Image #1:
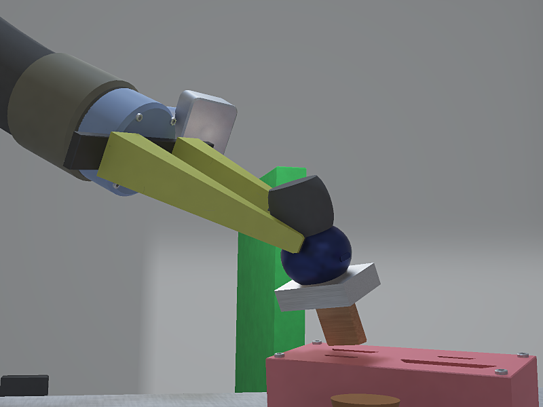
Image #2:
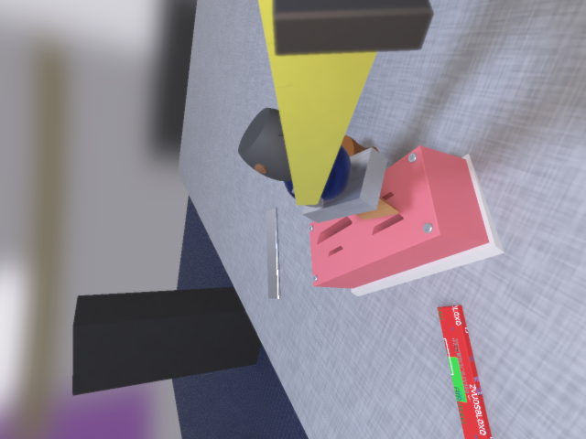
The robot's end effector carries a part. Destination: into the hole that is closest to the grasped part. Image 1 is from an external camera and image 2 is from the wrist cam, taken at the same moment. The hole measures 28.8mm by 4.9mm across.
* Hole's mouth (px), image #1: [353, 351]
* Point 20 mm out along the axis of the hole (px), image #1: [352, 315]
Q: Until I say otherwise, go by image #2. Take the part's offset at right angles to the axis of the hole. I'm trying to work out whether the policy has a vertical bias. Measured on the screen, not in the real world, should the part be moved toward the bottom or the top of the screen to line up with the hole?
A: Bottom
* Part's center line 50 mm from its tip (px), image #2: [320, 174]
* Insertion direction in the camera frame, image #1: [0.04, 1.00, -0.03]
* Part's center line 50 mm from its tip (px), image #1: [317, 259]
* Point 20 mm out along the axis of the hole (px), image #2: [360, 219]
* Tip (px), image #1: [345, 343]
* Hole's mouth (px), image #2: [386, 224]
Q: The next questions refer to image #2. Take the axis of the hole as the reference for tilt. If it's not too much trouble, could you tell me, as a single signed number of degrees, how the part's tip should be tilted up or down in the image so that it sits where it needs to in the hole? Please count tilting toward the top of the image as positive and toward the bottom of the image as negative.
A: +18°
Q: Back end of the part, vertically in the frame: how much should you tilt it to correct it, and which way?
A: 18°, down
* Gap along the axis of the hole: 4.6 mm
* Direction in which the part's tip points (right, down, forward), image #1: [0.31, 0.94, 0.11]
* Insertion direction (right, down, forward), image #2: [0.89, 0.13, 0.43]
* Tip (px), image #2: [381, 213]
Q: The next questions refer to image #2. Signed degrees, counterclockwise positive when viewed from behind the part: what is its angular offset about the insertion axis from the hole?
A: -11
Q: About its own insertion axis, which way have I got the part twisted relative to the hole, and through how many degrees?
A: Clockwise, through 11 degrees.
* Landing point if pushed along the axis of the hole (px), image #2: [387, 215]
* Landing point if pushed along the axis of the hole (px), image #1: [345, 352]
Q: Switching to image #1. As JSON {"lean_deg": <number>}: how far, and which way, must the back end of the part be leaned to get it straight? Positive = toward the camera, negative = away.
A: {"lean_deg": -10}
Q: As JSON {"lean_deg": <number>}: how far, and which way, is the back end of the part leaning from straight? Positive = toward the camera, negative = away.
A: {"lean_deg": 10}
